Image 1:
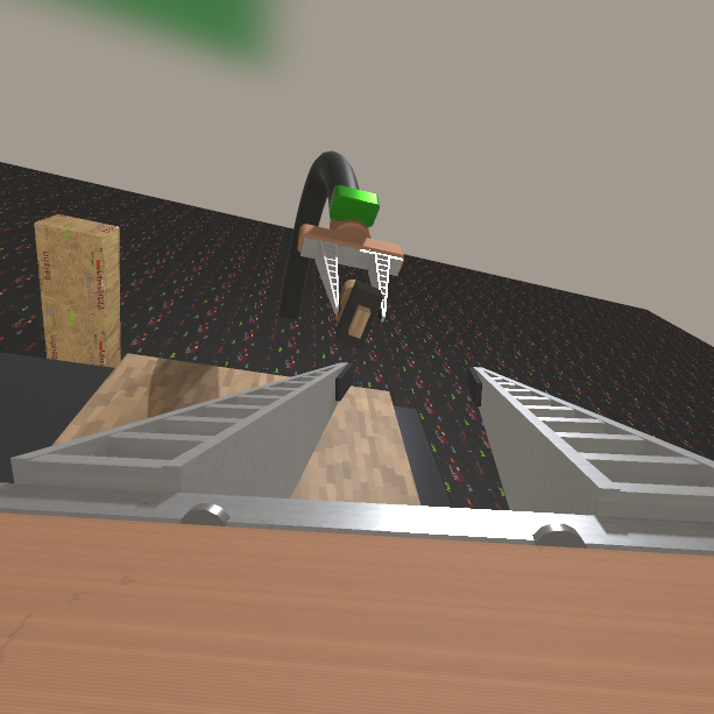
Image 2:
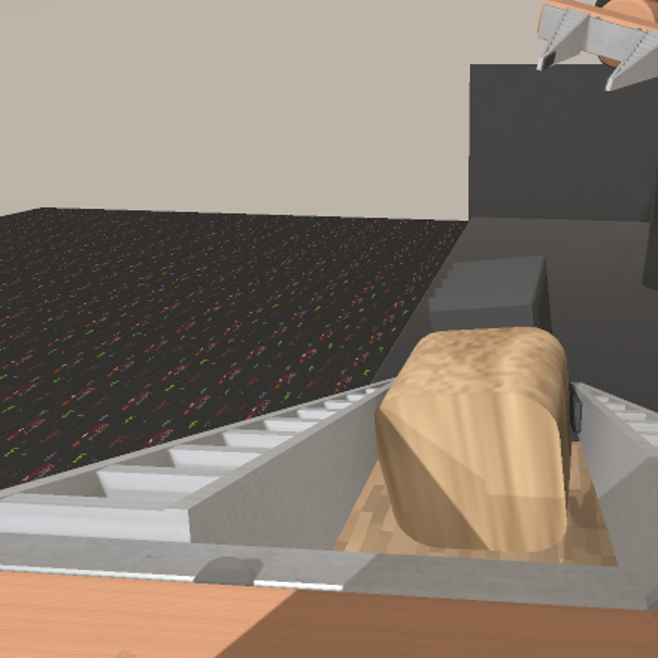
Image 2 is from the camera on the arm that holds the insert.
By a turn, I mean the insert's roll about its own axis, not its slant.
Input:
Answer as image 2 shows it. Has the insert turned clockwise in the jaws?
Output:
no

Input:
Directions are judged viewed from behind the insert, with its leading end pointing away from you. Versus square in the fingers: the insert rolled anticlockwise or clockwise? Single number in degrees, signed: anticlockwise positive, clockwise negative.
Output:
8
